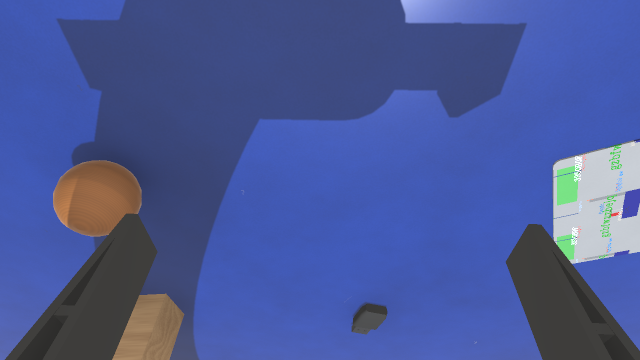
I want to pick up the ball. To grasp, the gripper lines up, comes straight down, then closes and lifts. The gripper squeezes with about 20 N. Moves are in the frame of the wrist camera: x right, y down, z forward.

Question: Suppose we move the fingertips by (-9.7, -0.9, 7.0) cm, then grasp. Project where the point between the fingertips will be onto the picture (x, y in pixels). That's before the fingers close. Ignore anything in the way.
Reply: (118, 196)

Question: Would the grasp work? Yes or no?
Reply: Yes

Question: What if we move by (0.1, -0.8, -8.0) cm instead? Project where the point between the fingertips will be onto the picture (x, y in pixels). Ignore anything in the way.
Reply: (384, 344)

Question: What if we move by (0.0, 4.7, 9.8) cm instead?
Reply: (324, 294)

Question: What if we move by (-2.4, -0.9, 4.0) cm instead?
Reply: (265, 198)

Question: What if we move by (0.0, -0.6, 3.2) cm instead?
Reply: (327, 207)
